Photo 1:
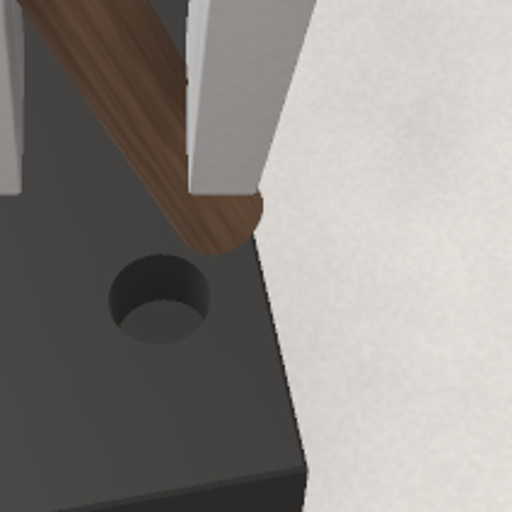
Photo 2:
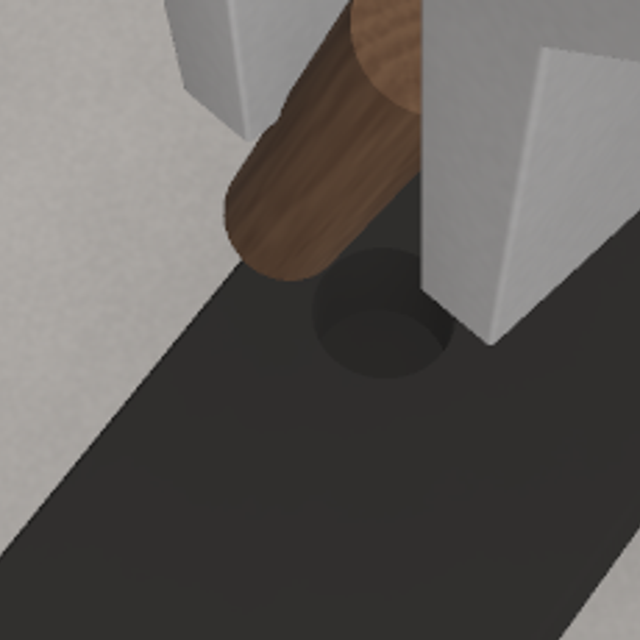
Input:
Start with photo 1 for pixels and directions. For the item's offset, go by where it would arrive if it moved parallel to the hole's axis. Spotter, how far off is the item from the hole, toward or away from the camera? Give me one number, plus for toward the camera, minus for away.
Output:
-3.1 mm
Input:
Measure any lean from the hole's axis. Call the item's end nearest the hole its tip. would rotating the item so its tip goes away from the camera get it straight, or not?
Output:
yes
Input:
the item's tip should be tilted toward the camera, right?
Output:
no
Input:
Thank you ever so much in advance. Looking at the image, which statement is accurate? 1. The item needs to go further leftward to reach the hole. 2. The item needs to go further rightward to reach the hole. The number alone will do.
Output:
1
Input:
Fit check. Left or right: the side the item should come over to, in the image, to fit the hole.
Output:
Left
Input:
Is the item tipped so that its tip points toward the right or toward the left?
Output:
Its tip points toward the right.
